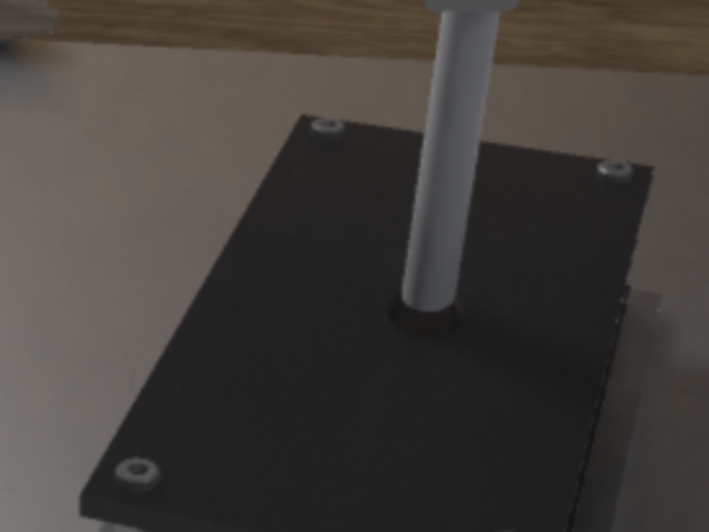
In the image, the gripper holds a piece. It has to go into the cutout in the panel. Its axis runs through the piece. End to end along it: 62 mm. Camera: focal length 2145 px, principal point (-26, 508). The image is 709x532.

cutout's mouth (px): (425, 310)
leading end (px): (428, 293)
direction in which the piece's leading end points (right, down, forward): [-0.03, 0.86, 0.51]
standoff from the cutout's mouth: 3 mm
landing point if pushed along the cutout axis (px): (426, 310)
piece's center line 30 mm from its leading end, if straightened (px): (457, 86)
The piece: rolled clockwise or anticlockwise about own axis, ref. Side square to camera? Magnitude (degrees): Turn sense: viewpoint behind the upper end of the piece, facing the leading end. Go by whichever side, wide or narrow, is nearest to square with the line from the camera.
clockwise, 5.2 degrees
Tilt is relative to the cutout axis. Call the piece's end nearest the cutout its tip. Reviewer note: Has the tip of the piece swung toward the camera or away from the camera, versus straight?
The tip has swung 4.7° toward the camera.
